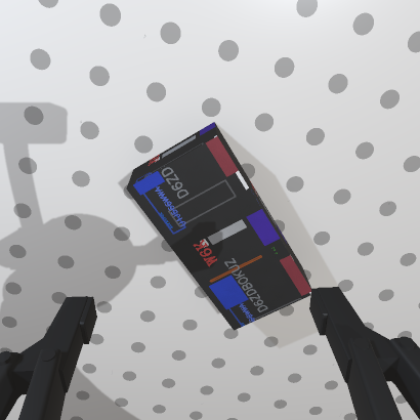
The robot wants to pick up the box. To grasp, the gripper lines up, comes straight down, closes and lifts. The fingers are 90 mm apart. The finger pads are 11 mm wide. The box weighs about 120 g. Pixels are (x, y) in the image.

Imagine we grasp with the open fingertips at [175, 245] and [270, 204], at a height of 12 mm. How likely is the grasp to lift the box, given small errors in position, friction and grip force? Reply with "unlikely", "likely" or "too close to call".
likely
